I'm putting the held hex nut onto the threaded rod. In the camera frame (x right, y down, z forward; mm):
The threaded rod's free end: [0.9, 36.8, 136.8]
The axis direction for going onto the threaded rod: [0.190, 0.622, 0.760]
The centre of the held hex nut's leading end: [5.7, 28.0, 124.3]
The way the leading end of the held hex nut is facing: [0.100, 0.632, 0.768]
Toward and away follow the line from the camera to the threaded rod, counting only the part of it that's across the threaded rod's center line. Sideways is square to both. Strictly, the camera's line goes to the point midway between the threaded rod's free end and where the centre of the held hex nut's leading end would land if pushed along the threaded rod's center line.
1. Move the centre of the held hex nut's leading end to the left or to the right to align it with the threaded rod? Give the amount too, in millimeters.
left, 6.9 mm
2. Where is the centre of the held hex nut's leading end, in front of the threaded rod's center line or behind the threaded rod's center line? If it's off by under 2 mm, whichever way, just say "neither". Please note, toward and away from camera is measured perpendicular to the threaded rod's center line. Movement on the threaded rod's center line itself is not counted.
in front
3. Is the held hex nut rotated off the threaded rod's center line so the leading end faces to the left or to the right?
left
